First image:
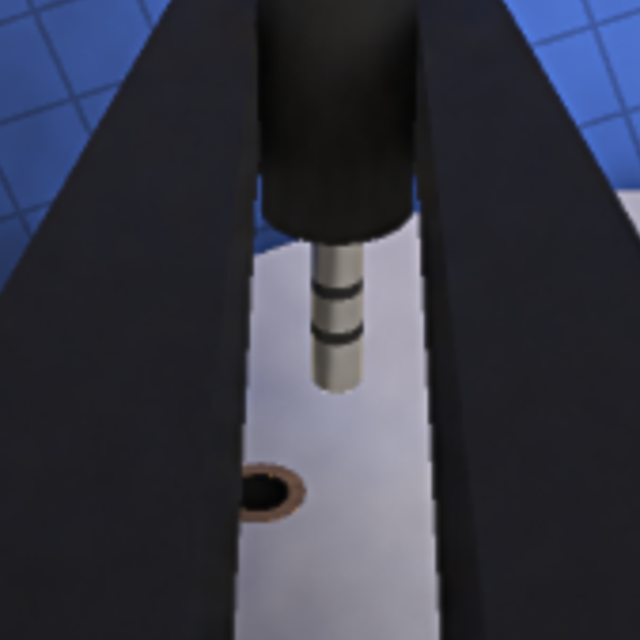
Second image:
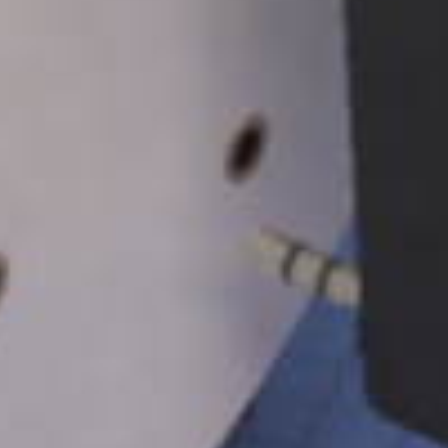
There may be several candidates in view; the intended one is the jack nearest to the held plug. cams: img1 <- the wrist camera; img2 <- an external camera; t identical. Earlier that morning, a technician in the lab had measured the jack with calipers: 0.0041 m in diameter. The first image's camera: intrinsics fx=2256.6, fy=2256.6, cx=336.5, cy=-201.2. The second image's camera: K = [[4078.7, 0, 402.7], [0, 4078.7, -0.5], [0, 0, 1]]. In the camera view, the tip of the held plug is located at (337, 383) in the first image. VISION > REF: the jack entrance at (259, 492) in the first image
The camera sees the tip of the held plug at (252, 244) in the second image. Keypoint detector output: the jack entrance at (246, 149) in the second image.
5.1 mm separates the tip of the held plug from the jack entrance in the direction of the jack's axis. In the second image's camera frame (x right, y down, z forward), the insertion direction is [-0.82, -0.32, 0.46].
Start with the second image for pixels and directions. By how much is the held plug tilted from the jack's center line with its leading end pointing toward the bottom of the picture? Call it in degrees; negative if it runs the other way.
0
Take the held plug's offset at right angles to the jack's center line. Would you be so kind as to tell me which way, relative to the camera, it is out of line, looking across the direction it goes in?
Toward the camera
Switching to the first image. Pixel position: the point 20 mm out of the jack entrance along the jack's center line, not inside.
(255, 232)
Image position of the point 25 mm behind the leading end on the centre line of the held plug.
(337, 54)
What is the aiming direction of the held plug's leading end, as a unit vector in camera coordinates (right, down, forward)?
[0.00, 0.94, 0.35]
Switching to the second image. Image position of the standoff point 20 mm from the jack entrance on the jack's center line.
(443, 232)
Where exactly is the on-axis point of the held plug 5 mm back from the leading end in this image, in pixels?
(301, 265)
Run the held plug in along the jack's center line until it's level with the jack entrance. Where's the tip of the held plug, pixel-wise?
(203, 223)
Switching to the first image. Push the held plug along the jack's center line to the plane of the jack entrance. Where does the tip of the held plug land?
(337, 445)
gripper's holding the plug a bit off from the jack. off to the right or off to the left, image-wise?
to the right
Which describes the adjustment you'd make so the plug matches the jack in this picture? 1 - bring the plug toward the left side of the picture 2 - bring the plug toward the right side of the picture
1
